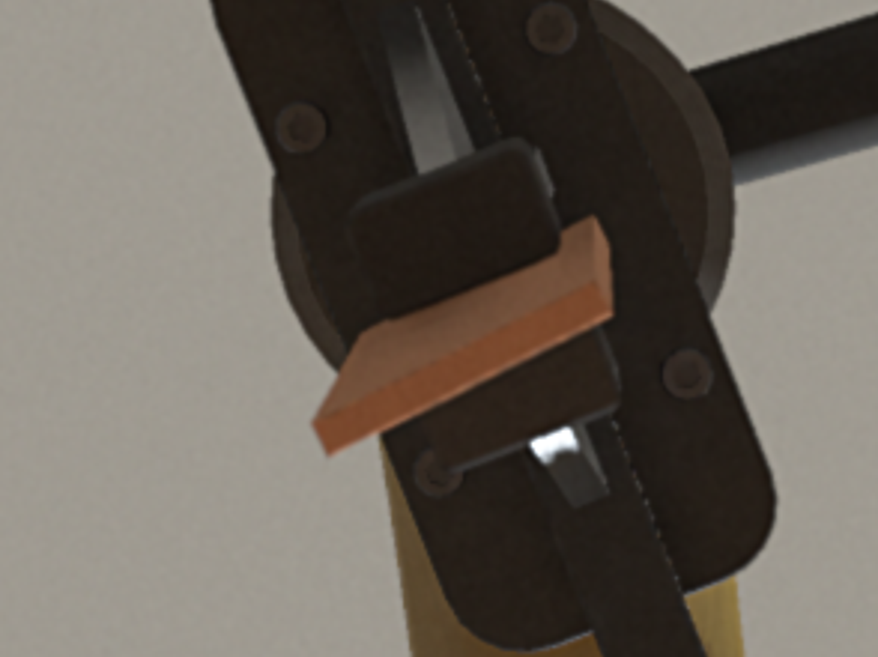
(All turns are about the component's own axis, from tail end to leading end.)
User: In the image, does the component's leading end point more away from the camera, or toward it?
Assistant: Toward
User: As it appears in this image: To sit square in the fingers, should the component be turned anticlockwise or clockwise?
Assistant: Clockwise
